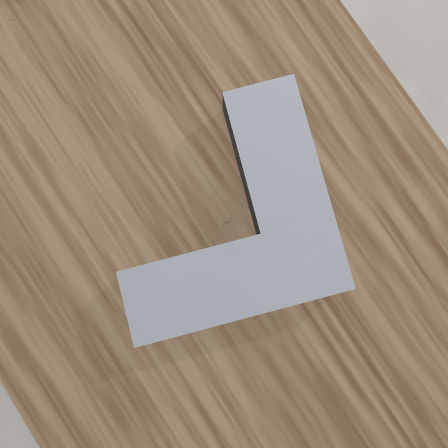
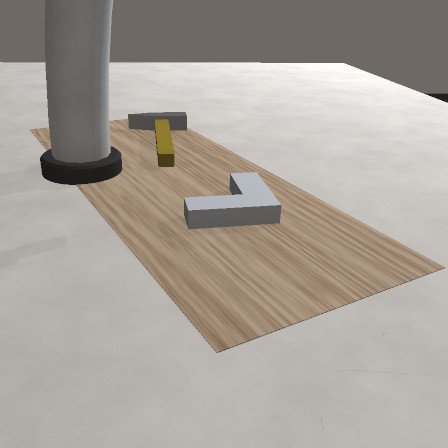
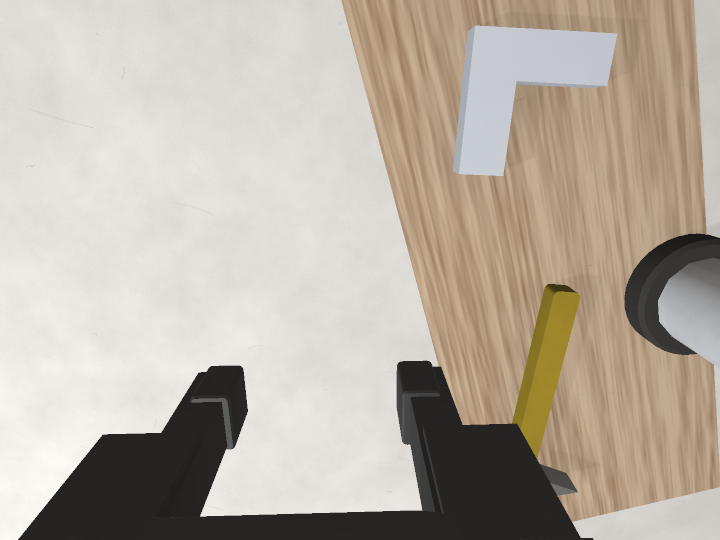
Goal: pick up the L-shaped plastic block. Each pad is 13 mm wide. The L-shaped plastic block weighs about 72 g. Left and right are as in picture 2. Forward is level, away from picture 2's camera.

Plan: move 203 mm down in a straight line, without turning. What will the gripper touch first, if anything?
Nothing
